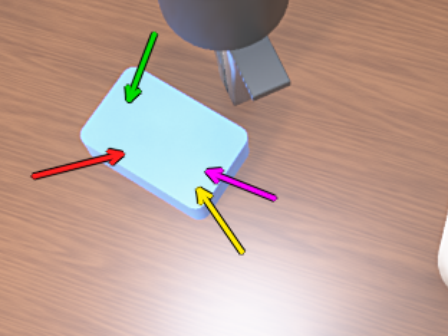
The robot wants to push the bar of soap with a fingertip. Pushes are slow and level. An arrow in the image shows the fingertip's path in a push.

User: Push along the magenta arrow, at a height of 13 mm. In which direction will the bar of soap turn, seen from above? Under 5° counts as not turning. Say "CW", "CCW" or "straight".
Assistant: straight
